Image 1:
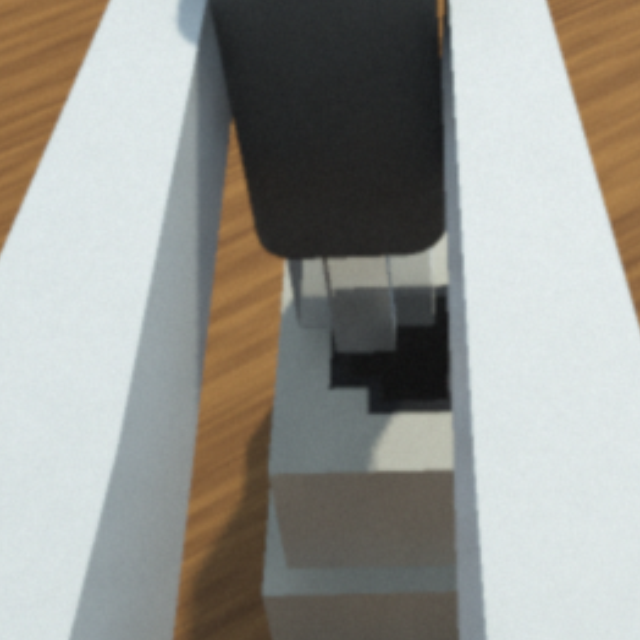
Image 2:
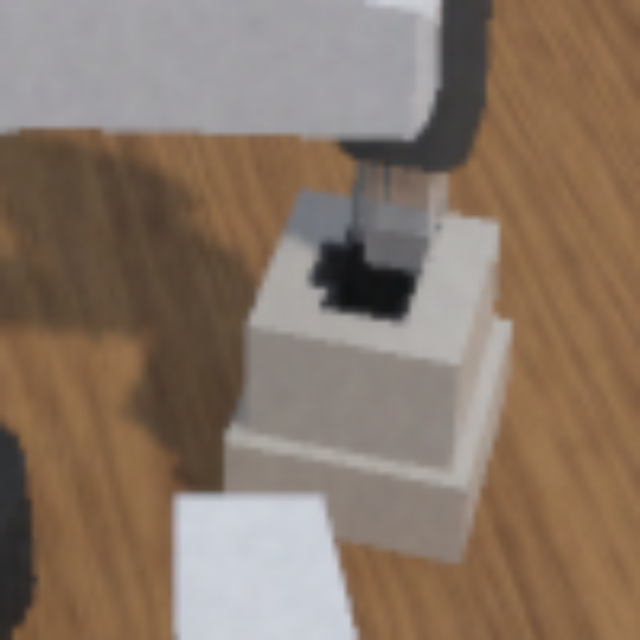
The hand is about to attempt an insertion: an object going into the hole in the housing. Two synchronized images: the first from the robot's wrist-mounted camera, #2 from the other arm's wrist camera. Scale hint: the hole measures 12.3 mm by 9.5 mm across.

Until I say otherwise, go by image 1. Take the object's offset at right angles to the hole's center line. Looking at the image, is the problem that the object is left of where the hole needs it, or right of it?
It's left of it.
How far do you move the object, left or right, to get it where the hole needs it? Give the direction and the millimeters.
3.6 mm right
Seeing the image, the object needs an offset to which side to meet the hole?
The right
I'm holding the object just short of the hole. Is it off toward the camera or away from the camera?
It's off away from the camera.
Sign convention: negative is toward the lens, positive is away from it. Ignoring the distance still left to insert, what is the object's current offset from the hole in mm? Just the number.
2.8
